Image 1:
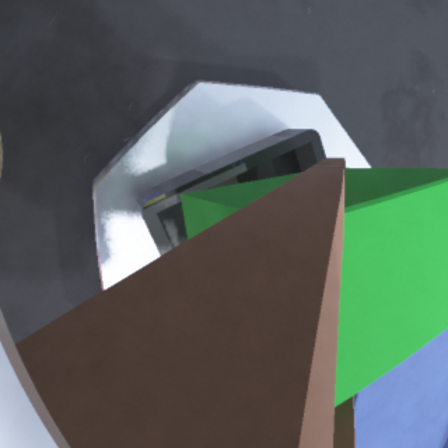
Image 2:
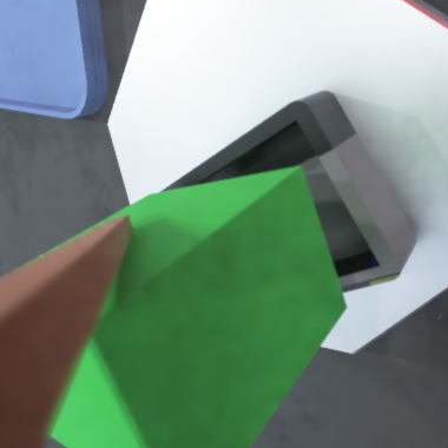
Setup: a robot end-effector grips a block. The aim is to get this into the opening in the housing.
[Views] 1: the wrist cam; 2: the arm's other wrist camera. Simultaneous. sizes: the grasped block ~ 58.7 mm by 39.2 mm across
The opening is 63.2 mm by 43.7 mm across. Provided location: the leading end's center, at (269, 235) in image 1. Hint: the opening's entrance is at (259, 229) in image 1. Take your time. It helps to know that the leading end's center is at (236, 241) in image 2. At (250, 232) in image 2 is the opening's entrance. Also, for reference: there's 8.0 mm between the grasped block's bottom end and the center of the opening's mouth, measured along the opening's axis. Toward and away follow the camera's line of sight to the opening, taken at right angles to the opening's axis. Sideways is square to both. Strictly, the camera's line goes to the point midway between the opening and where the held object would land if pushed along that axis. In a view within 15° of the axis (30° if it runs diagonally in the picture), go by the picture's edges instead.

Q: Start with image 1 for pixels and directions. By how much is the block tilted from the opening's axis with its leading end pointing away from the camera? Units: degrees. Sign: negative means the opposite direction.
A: -1

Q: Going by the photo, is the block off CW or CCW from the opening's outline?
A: It's off 15° CW.

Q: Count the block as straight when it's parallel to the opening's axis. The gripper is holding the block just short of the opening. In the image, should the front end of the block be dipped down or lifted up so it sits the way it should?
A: up

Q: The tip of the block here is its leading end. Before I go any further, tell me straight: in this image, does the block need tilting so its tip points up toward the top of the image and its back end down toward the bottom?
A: Yes

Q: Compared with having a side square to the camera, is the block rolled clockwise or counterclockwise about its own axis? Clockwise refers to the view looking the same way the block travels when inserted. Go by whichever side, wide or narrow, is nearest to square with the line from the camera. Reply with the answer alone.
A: counterclockwise

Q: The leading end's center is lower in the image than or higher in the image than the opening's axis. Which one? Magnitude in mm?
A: 0 mm

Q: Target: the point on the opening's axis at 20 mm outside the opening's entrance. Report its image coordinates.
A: (285, 243)

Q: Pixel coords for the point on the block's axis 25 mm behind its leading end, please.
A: (312, 247)

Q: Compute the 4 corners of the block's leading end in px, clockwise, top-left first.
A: (182, 196), (327, 169), (337, 262), (205, 310)

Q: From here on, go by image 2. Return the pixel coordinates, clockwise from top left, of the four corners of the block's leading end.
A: (153, 194), (301, 167), (344, 303), (193, 290)

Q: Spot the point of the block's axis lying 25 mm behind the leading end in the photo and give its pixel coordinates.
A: (181, 287)

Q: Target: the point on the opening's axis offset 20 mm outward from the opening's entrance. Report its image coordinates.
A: (214, 260)

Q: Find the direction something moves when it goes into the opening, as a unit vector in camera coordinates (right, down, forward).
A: [0.60, -0.35, 0.71]

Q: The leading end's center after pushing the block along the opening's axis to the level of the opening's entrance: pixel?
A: (249, 231)

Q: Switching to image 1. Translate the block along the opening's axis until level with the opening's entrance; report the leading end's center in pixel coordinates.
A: (259, 230)

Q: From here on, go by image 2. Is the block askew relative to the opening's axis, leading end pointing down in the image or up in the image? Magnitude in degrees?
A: 1° up

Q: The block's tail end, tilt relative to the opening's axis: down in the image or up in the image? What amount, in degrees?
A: 1° down

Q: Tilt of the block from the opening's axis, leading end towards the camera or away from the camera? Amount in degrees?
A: 6° towards

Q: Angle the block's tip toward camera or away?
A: away
